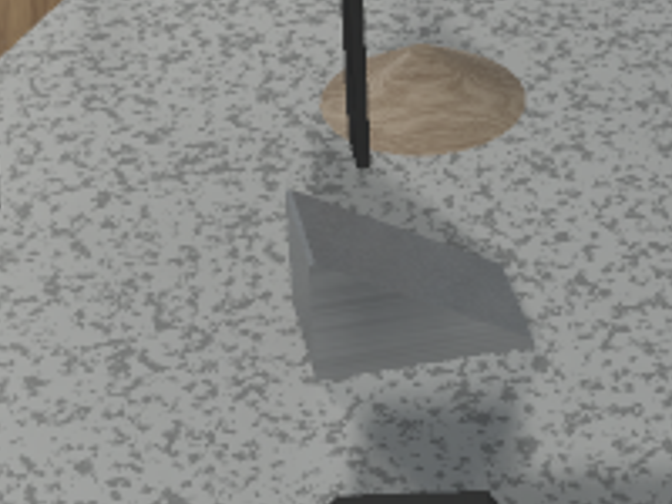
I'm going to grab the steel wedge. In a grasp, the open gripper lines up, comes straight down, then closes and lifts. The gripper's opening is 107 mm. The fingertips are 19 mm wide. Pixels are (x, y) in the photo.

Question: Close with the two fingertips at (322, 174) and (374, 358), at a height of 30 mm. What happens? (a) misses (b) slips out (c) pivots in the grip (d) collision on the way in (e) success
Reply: e
